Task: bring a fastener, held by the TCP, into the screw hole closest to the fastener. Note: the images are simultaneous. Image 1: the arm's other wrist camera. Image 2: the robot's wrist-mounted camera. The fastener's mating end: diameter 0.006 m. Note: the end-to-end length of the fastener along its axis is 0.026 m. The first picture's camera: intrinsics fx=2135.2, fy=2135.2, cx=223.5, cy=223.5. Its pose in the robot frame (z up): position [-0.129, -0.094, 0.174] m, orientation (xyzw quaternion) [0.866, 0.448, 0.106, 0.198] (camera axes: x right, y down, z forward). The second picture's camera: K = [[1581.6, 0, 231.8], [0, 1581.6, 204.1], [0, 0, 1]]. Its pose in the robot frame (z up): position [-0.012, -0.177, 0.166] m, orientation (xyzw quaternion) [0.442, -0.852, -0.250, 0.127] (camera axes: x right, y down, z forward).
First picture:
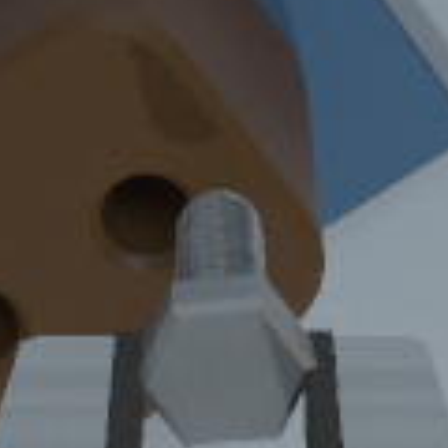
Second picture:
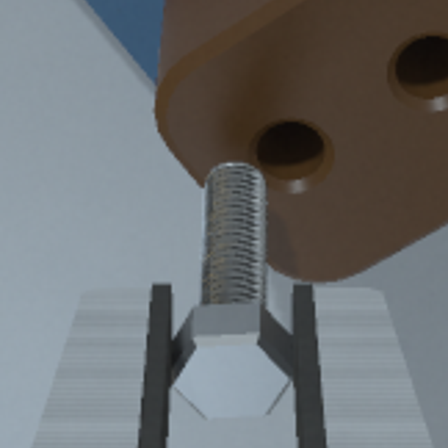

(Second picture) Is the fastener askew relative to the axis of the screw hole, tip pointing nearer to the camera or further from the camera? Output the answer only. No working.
nearer
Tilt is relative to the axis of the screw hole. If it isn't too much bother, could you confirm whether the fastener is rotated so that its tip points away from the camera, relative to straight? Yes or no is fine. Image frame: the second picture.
No
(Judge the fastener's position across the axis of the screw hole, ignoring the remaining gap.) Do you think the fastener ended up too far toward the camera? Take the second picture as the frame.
No
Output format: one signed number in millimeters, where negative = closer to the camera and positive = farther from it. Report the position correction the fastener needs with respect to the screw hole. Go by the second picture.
-0.9
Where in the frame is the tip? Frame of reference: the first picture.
[219, 229]
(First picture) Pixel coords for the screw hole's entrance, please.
[146, 220]
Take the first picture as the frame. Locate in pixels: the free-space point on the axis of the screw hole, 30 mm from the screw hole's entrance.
[132, 442]
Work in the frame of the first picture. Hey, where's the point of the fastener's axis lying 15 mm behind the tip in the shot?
[222, 309]
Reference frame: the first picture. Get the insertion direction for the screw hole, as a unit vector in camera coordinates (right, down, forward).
[-0.01, -0.44, 0.90]
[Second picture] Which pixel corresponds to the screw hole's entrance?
[290, 156]
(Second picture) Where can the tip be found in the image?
[235, 185]
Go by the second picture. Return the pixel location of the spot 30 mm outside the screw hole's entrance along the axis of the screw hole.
[300, 350]
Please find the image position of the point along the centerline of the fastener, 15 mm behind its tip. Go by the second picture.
[233, 292]
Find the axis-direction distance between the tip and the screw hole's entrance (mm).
3.6
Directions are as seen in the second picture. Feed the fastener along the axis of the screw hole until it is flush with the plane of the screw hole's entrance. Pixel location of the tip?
[235, 165]
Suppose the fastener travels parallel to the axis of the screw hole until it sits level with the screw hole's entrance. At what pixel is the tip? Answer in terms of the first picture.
[219, 207]
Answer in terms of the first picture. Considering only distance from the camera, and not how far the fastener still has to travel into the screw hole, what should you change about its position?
Move it farther from the camera
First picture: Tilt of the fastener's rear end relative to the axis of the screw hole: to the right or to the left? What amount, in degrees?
0.4 deg right
